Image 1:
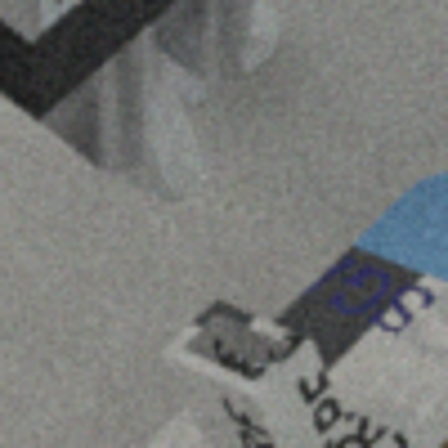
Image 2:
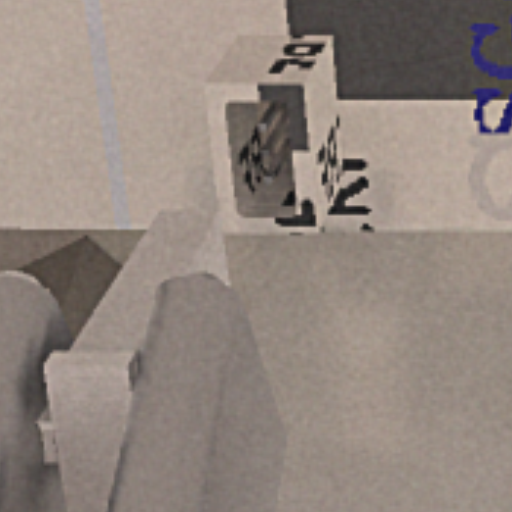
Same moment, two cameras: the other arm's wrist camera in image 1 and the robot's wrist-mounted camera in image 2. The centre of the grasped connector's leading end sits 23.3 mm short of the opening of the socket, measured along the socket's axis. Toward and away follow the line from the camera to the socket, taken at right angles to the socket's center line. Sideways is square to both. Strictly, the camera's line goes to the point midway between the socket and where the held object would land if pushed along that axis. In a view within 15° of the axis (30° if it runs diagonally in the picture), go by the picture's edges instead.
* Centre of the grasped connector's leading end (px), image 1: [158, 174]
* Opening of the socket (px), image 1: [235, 347]
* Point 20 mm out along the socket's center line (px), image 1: [169, 201]
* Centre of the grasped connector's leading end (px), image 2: [197, 271]
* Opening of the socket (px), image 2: [261, 160]
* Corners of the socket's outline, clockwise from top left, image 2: [223, 100], [286, 101], [298, 217], [236, 217]
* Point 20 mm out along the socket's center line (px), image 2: [207, 253]
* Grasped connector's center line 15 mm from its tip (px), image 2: [146, 360]
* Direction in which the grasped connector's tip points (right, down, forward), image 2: [0.01, -0.44, 0.90]
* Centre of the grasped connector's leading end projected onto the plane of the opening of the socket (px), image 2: [261, 159]
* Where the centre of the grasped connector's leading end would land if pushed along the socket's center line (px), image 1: [235, 347]
